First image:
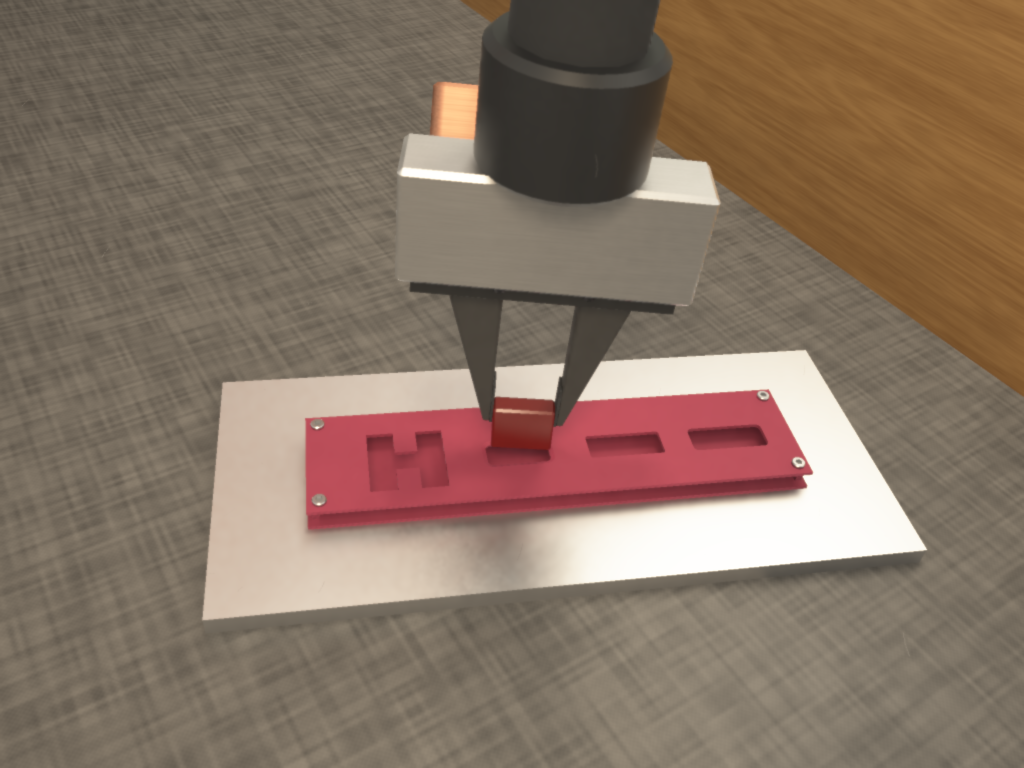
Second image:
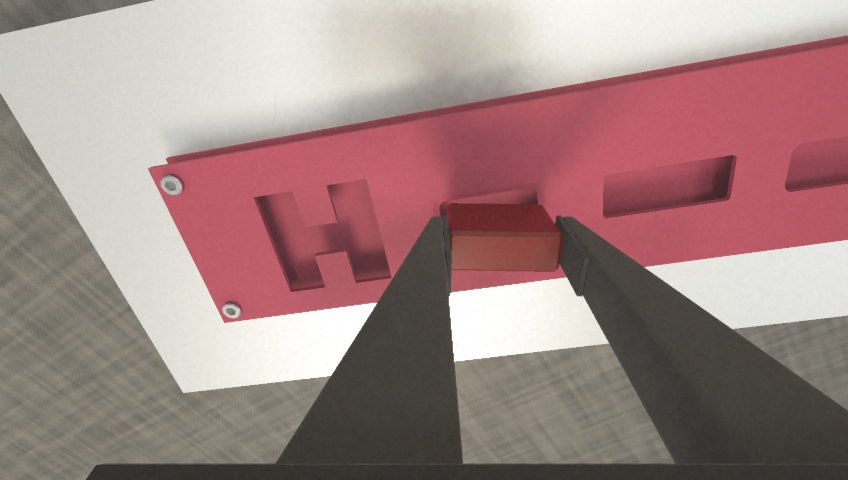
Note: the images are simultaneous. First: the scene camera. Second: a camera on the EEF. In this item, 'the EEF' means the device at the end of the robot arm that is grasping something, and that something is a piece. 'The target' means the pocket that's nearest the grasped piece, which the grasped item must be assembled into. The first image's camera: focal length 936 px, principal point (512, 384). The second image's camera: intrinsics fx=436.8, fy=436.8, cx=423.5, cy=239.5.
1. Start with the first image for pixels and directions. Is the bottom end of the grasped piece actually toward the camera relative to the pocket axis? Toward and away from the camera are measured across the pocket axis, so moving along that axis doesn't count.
no
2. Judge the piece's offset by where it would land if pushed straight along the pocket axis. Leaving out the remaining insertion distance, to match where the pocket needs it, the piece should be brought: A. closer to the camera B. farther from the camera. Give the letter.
A
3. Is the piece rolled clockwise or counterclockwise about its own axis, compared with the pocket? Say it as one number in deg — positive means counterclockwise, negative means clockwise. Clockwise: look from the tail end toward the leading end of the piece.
-10
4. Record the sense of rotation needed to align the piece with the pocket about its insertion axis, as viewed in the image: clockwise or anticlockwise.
anticlockwise
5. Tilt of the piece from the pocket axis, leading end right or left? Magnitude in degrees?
right, 1°
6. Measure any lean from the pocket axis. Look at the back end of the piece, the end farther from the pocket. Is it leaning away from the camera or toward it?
Away
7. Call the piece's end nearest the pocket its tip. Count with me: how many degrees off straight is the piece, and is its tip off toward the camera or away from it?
5 degrees, toward the camera.
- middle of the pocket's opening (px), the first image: (518, 452)
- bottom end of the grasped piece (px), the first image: (520, 442)
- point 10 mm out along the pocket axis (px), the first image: (520, 436)
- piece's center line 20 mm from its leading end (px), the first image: (523, 407)
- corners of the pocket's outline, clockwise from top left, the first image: (484, 444), (546, 440), (551, 459), (488, 464)
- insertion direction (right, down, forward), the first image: [-0.07, 0.74, 0.67]
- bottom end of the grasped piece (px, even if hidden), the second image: (494, 220)
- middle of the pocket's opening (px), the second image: (489, 214)
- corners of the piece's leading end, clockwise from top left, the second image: (450, 205), (540, 206), (537, 234), (449, 233)
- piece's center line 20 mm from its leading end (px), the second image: (503, 250)
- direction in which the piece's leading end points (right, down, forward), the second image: [0.03, -0.40, 0.92]
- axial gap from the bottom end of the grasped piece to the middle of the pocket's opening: 5.5 mm
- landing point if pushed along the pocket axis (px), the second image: (491, 212)
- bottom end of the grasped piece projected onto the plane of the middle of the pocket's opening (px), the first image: (519, 450)
